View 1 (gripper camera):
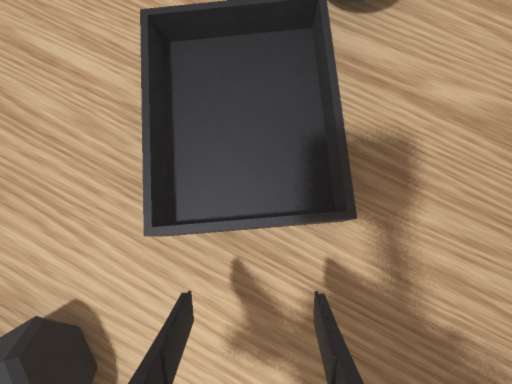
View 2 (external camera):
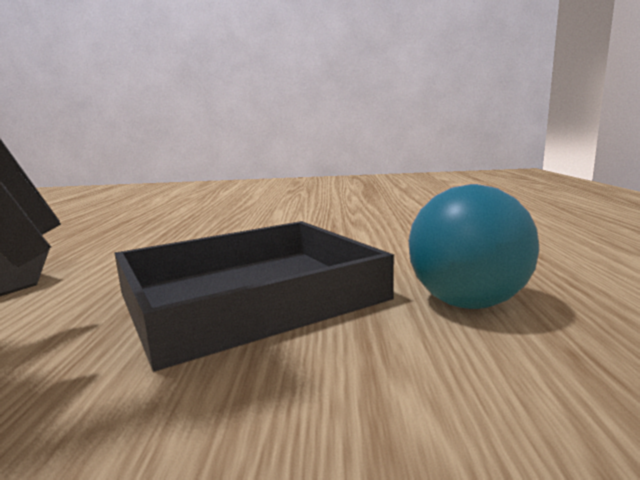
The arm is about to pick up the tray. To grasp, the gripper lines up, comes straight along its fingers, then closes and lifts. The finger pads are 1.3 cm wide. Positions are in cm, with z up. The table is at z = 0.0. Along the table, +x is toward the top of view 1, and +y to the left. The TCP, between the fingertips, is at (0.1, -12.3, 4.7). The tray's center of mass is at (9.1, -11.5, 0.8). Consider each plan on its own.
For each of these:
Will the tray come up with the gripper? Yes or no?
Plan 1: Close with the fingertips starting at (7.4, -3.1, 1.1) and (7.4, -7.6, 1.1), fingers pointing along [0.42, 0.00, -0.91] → Yes
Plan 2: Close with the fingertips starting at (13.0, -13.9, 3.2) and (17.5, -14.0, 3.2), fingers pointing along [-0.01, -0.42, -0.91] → No
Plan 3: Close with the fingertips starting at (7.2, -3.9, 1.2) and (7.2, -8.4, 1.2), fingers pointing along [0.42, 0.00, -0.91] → Yes
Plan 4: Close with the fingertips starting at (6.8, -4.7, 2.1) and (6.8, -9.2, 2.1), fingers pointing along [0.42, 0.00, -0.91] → Yes
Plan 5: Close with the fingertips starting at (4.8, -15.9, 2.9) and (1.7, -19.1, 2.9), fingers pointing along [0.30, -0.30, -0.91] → No
